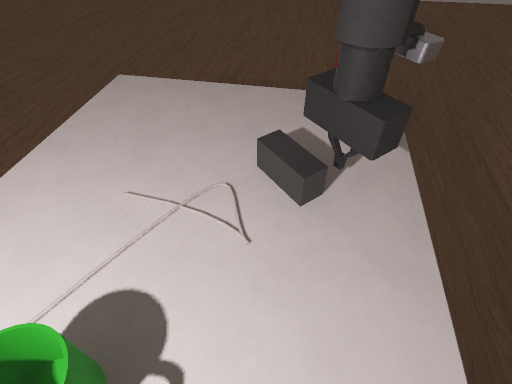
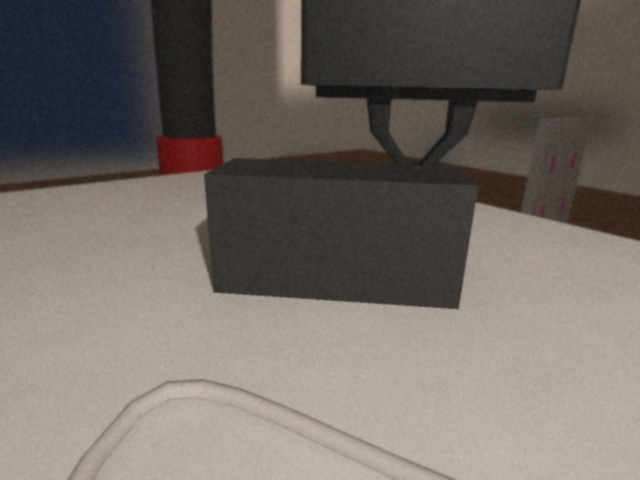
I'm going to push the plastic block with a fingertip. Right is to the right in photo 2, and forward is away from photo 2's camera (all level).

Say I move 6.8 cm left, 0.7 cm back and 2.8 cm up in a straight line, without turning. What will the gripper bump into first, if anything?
Nothing
